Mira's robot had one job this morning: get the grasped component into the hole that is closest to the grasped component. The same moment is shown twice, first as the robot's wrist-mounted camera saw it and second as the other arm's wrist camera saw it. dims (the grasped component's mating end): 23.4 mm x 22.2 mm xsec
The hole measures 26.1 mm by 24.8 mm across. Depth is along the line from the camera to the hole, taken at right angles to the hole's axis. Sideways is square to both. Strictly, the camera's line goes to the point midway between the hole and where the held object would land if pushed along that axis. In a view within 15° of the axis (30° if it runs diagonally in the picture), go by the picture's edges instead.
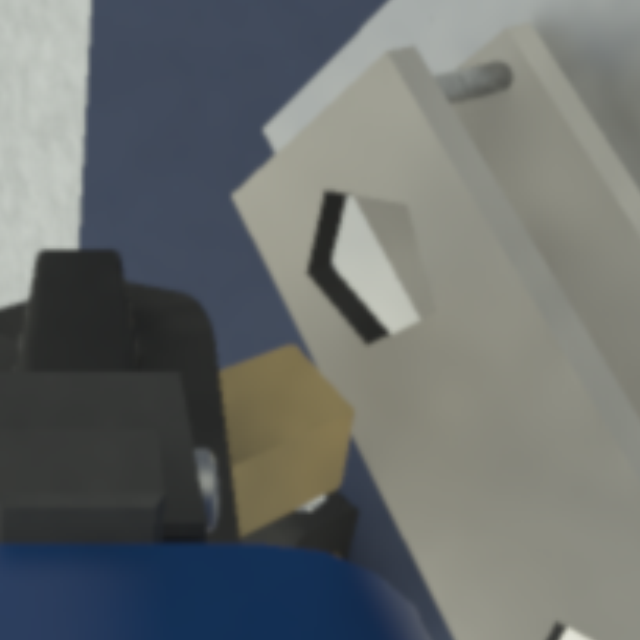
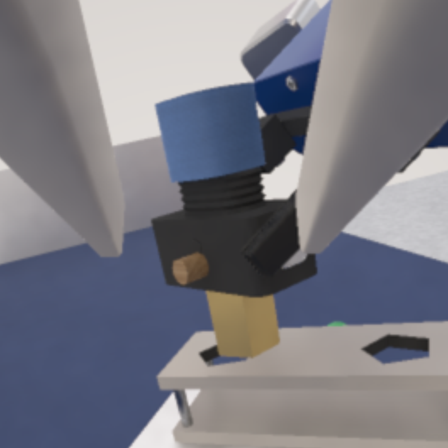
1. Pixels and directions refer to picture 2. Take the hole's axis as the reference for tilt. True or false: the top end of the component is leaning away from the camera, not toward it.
True
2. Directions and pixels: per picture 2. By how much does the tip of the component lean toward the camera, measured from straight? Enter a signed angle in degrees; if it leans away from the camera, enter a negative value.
2°
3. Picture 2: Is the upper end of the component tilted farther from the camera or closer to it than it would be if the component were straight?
farther
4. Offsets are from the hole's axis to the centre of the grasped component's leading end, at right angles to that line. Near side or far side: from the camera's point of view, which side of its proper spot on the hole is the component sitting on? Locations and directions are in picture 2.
Near side
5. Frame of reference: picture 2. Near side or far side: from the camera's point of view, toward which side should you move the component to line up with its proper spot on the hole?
Far side
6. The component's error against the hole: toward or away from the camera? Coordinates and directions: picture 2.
Toward
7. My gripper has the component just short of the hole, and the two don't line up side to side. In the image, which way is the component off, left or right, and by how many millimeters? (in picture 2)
Right, 9 mm
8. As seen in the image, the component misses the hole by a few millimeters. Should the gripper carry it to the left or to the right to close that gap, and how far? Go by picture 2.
To the left, 9 mm
